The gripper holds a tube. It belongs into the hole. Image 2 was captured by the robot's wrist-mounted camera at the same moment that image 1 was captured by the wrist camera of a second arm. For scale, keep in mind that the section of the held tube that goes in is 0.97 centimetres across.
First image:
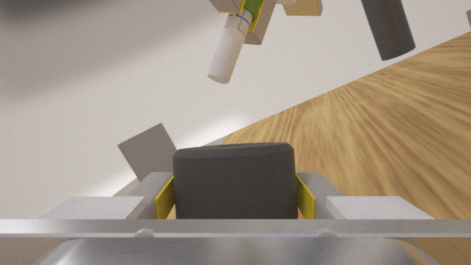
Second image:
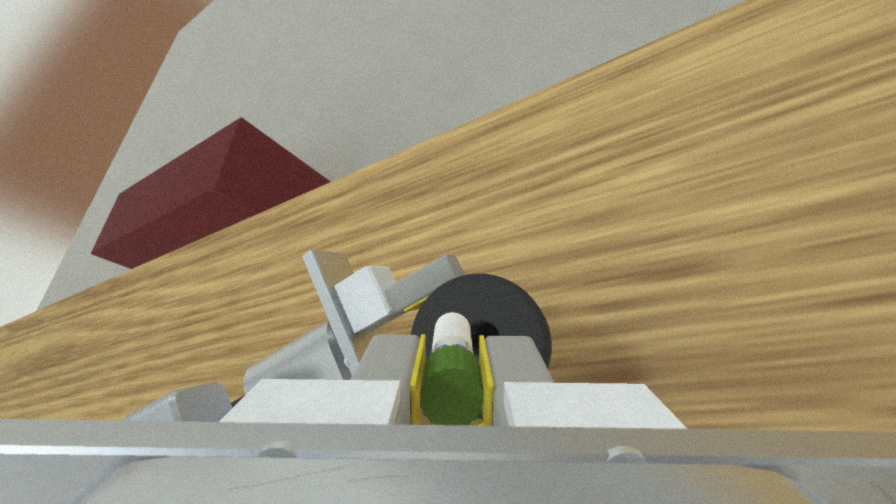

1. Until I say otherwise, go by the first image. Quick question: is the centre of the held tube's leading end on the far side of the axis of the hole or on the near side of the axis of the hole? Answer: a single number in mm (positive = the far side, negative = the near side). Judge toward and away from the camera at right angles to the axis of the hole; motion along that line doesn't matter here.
-2
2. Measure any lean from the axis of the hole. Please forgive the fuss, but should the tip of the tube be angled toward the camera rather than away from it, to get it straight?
No
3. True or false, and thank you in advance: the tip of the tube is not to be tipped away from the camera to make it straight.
False
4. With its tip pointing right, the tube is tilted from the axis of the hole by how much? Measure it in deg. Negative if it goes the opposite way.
-23
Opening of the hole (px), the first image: (231, 145)
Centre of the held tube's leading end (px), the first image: (217, 79)
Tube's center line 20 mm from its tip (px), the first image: (233, 34)
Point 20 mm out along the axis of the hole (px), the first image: (228, 97)
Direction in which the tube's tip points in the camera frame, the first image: [-0.34, 0.94, -0.06]
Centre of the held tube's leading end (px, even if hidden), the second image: (452, 328)
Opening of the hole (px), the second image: (482, 338)
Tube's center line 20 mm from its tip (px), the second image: (452, 355)
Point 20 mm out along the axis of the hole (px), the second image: (471, 338)
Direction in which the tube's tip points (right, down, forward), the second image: [0.01, -0.14, 0.99]
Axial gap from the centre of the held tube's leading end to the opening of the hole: 27 mm
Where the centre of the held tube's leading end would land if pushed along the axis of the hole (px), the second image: (471, 330)
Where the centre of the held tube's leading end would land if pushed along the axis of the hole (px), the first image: (221, 146)
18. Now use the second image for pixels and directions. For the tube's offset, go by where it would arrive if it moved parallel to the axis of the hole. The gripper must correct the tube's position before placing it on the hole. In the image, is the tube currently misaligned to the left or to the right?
To the left
